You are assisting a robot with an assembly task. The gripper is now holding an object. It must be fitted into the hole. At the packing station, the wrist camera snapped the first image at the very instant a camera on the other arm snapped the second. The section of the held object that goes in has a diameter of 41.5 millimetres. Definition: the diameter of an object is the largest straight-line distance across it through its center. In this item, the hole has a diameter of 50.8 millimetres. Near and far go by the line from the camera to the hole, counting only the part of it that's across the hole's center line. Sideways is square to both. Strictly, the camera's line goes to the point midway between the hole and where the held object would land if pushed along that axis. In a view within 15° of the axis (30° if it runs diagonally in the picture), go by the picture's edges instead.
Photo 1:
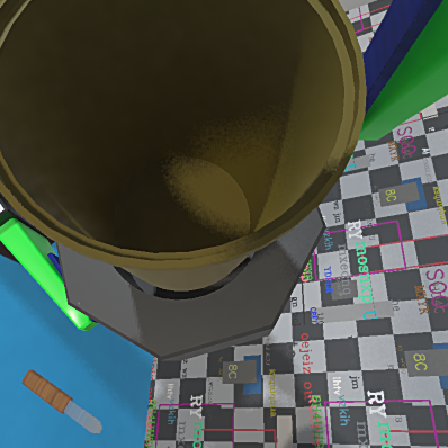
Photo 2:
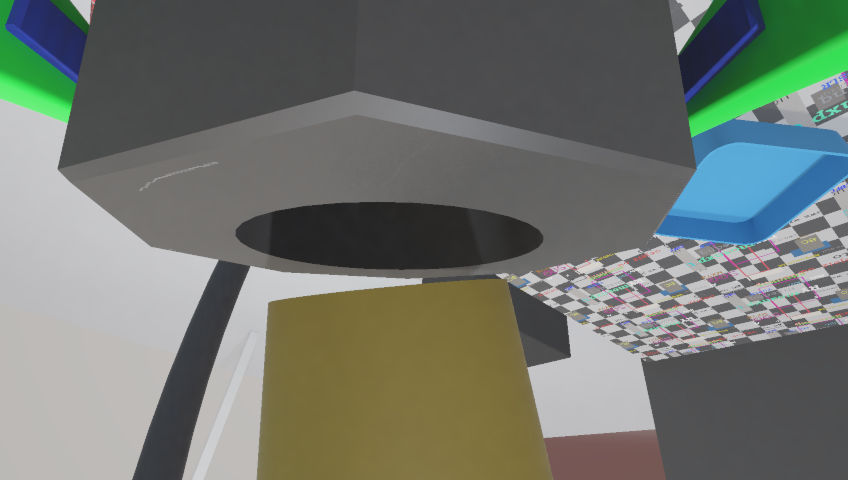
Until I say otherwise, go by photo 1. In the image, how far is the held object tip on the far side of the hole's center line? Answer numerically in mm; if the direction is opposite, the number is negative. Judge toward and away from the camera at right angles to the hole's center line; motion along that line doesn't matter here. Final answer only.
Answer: -3.7
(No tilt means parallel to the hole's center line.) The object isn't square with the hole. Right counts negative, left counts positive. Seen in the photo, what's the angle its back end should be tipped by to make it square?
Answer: 6°
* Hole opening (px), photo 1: (180, 217)
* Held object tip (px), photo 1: (181, 220)
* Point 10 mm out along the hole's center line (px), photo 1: (174, 207)
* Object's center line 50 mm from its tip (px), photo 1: (173, 134)
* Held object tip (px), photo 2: (391, 291)
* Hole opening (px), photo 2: (393, 247)
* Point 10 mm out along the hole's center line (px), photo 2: (392, 305)
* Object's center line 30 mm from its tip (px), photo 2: (406, 469)
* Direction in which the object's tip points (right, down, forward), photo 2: [-0.10, -0.98, 0.16]
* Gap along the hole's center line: 7.4 mm
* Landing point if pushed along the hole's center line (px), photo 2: (391, 251)
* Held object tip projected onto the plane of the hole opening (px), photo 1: (185, 227)
